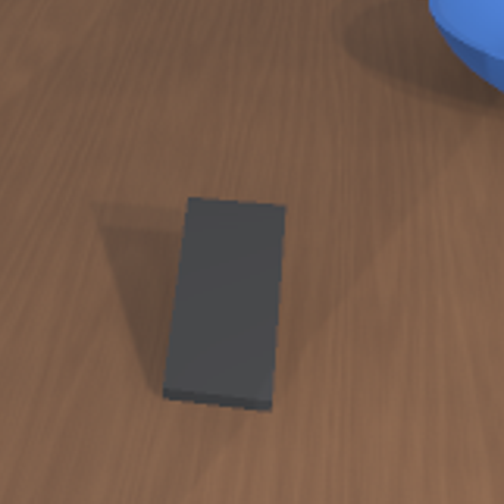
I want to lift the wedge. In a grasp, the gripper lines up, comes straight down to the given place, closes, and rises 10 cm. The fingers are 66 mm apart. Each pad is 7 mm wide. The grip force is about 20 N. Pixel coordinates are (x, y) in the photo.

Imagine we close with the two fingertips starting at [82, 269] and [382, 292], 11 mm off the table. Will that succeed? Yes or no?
Yes
